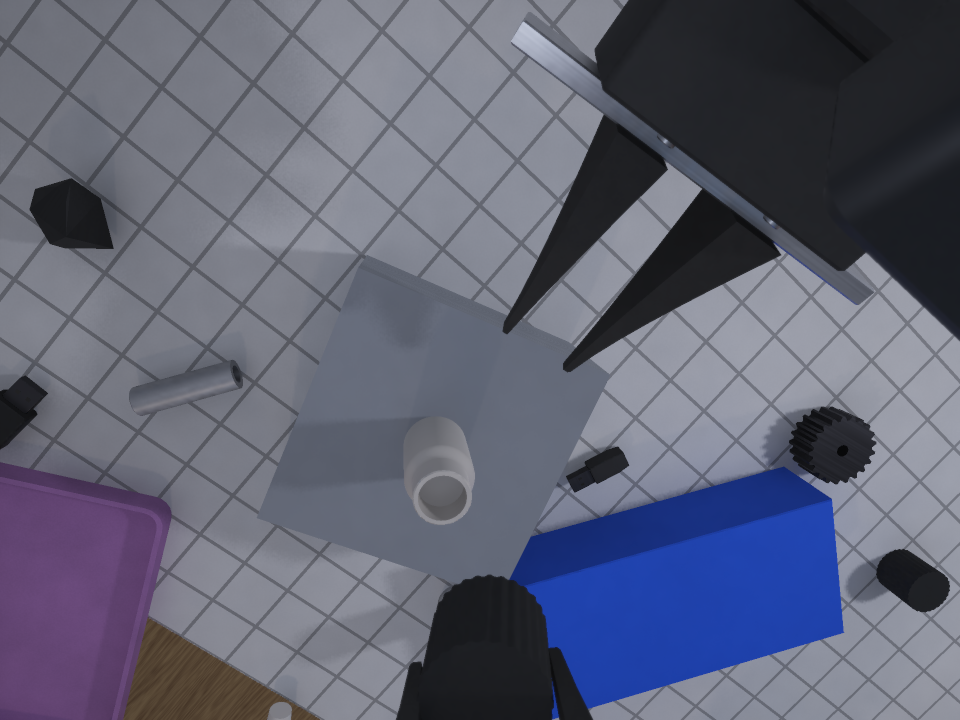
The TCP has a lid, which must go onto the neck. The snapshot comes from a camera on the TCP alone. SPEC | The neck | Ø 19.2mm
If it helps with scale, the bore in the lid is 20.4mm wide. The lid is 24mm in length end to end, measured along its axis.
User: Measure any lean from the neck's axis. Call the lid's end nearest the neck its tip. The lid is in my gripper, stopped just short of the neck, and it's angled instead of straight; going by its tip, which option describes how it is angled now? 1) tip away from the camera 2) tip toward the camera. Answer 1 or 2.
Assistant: 1

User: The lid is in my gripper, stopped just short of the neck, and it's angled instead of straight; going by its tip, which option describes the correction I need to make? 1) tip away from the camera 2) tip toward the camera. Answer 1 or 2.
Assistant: 2

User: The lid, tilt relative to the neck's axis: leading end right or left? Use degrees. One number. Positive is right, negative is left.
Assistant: 9

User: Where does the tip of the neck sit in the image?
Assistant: [442, 498]

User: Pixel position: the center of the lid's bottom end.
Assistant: [489, 627]

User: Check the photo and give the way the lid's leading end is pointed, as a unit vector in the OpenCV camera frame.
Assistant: [0.05, -0.16, 0.99]

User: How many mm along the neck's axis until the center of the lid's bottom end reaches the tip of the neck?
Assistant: 64.6 mm

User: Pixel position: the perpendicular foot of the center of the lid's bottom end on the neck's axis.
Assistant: [461, 631]

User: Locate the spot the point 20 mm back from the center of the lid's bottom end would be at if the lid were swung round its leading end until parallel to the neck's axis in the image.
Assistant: [504, 696]
